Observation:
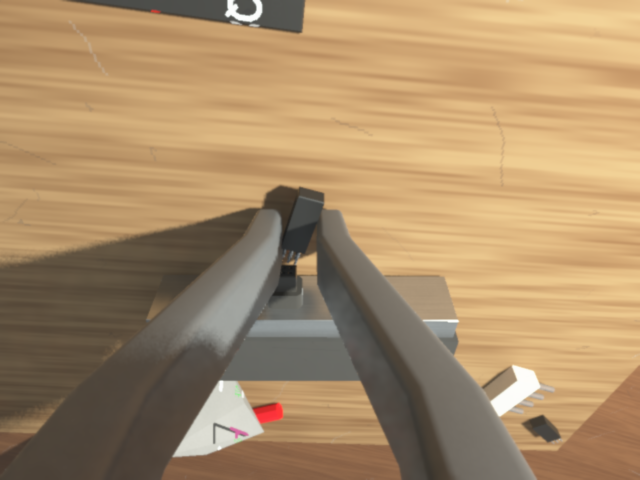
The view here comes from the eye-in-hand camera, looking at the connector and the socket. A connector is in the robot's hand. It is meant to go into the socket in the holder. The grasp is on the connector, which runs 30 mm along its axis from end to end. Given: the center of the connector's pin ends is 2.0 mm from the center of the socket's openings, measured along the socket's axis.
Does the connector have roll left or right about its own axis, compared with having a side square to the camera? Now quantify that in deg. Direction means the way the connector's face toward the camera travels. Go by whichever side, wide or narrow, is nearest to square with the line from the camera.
10° right

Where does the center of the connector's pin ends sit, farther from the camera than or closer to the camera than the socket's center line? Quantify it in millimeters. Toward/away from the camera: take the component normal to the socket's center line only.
3.0 mm farther

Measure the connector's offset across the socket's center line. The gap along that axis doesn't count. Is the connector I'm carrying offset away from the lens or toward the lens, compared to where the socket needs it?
It's offset away from the lens.
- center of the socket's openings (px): (283, 270)
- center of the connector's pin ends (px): (288, 260)
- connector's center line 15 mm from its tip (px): (299, 229)
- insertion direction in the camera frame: [-0.02, 0.76, 0.65]
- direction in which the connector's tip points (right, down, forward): [-0.31, 0.73, 0.61]
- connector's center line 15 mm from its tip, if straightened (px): (286, 227)
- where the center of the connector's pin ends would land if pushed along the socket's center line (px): (288, 264)
